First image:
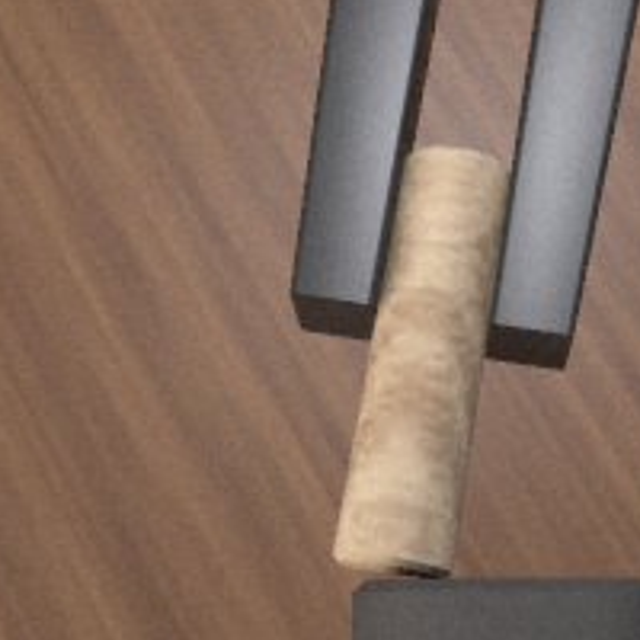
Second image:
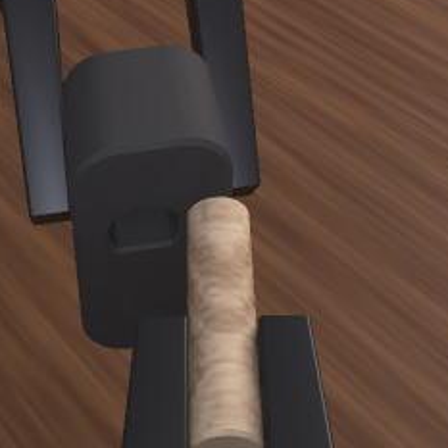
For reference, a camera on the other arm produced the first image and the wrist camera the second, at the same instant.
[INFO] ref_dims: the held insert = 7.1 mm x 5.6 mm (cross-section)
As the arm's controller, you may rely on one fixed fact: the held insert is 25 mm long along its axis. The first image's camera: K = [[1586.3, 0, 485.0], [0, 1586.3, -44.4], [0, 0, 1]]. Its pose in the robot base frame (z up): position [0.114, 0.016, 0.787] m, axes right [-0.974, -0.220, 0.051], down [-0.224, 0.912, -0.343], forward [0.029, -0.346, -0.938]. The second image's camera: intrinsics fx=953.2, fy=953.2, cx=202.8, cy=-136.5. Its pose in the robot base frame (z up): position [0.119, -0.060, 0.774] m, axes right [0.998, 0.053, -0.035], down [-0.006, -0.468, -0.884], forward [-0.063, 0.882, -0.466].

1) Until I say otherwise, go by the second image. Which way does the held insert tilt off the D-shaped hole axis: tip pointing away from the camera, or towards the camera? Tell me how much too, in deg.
Towards, 4 degrees
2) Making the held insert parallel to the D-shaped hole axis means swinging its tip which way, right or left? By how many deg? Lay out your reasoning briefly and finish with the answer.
Tip at (218,213)
20 mm back along its center line: (224,391)
If it were straight, that would be at (256,379)
The difference has a component of 33.0 px left
At about 10.28 px/mm, that's 33.0 / 10.28 = 3.2 mm
Its rear end leans asin(3.2 / 20) = 9° that way, so its tip points right
Answer: Left, 9 degrees
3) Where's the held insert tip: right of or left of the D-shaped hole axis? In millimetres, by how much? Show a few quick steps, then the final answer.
Tip at (218,213), D-shaped hole at (144,232)
Gap along the axis ≈ 0.6 mm
Pushed straight in, it lands at (217,209)
Its miss has a component of 75.7 px right
Scale that way ≈ 8.69 px/mm
Offset = 75.7 / 8.69 = 8.7 mm
Answer: Right, 8.7 mm
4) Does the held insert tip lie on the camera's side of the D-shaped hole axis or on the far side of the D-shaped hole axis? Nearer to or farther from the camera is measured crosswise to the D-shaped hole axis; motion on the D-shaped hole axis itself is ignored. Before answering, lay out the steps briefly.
The second image: tip at (218,213), D-shaped hole at (144,232)
The first image: tip at (391,571), D-shaped hole at (534,583)
Let g be the gap along the axis, d the offset away from the second image's camera, and s the offset to the right in the second image
s ≈ 8.7 mm
In the second image it looks -0.6 mm out along the axis: 0.78 g + 0.62 d - 0.03 s = -0.6
In the first image it looks 0.7 mm out along the axis: 1.0 g - 0.02 d = 0.7
Solving: g = 0.7 mm, d = -1.4 mm
Answer: Camera's side
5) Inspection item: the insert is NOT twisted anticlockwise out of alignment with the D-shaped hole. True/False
True
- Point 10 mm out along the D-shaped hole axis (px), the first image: (532,411)
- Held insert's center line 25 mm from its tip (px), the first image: (457,171)
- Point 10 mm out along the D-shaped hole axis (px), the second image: (155,310)
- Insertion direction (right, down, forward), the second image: [-0.17, -0.50, 0.85]
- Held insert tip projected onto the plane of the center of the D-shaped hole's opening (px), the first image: (391,583)
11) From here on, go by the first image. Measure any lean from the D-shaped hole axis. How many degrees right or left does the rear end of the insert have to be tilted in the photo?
9° left.
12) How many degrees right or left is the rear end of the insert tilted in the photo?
9° right.
